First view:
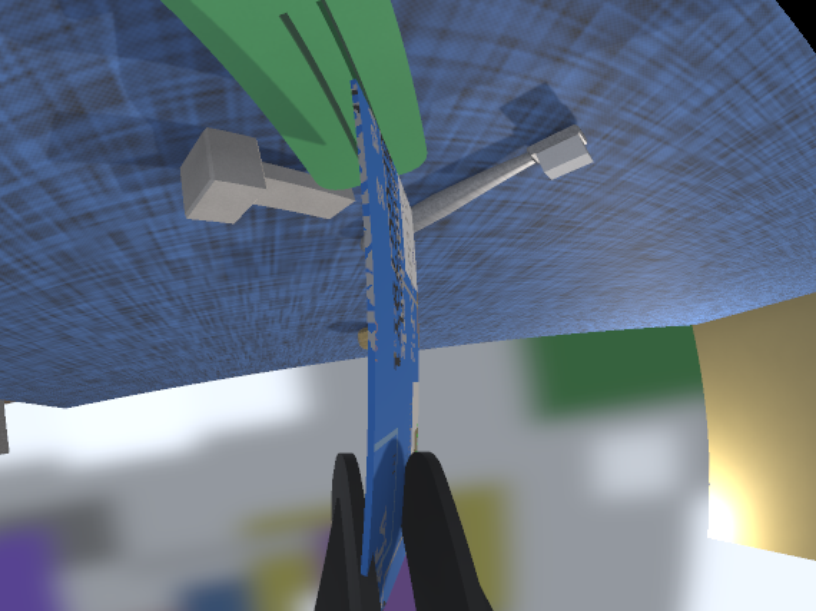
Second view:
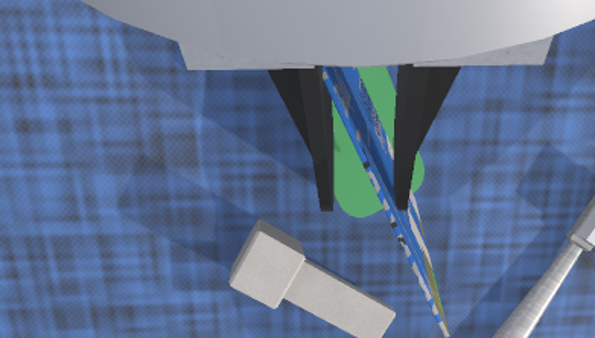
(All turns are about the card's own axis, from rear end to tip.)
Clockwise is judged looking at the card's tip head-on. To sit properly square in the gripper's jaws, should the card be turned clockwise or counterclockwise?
counterclockwise

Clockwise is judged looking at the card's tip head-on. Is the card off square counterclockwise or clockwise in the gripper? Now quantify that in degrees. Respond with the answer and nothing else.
clockwise, 26°

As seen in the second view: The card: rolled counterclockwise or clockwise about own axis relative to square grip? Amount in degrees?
counterclockwise, 26°

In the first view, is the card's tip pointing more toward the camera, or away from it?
away

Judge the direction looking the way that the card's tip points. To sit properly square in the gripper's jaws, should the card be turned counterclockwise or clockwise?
clockwise
